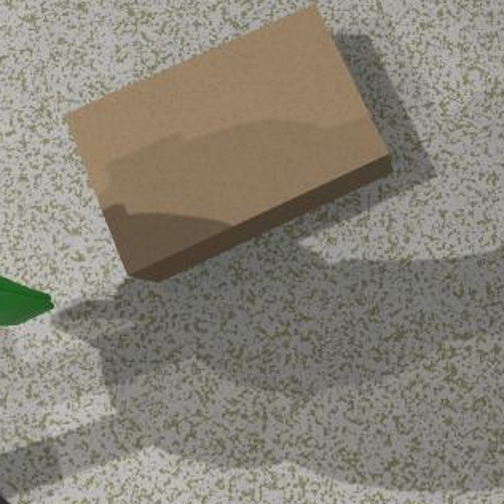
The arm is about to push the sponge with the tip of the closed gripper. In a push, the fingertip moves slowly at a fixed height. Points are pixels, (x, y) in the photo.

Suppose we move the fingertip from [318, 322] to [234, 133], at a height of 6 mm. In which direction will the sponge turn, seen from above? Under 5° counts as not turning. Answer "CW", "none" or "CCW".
none
